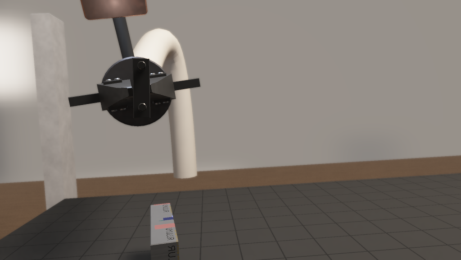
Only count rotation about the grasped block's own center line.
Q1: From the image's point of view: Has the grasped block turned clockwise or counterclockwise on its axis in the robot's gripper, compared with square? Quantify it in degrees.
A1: 10° clockwise
